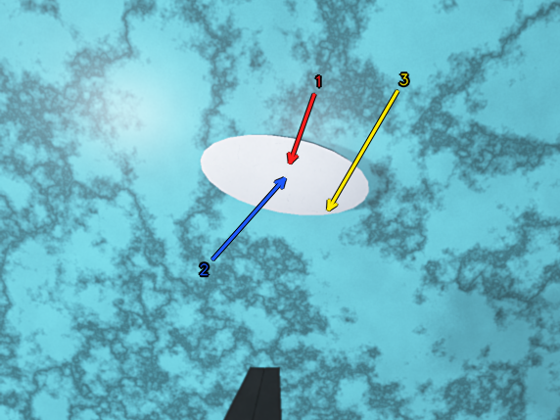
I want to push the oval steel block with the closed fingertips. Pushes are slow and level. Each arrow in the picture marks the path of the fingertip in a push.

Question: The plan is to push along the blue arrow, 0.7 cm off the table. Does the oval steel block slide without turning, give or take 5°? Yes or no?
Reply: Yes
